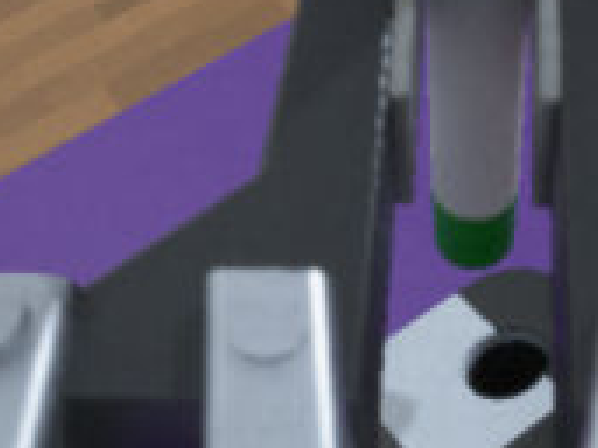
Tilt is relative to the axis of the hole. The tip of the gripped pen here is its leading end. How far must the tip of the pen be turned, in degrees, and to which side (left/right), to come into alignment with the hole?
9 degrees, right

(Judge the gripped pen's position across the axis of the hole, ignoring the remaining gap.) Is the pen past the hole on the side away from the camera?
Yes

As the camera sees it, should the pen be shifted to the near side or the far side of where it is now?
the near side

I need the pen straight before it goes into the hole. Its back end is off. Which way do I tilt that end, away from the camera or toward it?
Away from the camera.
